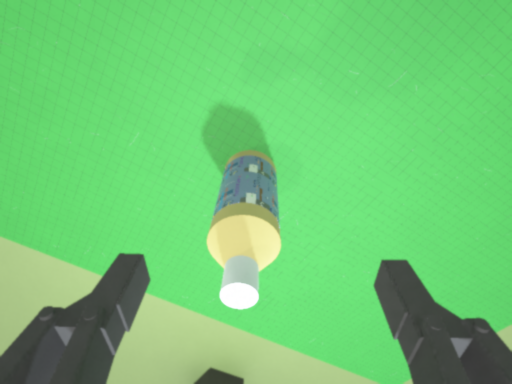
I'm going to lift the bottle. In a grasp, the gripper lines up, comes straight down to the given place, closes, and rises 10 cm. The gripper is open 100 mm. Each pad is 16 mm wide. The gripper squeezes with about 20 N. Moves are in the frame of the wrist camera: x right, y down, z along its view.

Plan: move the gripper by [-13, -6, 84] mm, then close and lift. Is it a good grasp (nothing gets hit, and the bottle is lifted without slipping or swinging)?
No.
